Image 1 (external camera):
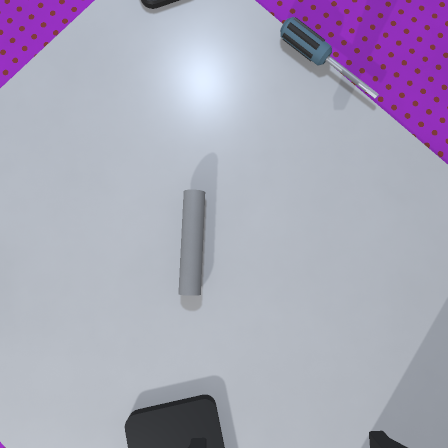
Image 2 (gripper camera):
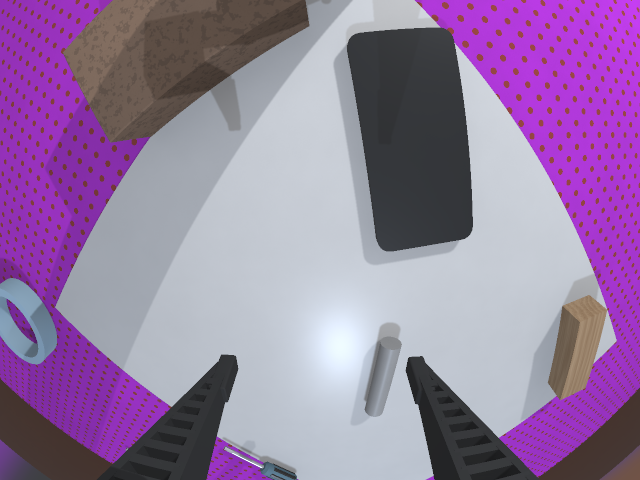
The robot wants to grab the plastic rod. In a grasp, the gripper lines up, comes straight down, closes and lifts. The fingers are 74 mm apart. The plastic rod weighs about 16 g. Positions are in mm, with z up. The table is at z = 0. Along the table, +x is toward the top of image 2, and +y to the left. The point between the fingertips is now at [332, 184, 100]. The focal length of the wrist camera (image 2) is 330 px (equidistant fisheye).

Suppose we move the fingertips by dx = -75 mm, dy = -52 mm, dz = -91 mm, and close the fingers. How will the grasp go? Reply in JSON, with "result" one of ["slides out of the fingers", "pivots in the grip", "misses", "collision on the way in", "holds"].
{"result": "holds"}

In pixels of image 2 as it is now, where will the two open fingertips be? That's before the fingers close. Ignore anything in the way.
[341, 358] and [432, 355]

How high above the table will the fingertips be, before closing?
8 mm

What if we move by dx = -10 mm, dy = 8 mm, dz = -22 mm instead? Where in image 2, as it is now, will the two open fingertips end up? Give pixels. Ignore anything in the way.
[233, 349] and [379, 351]

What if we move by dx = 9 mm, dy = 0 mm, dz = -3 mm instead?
[236, 341] and [407, 343]

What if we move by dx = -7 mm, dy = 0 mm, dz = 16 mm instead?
[232, 399] and [411, 401]

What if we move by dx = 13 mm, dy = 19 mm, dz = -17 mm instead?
[202, 314] and [361, 318]
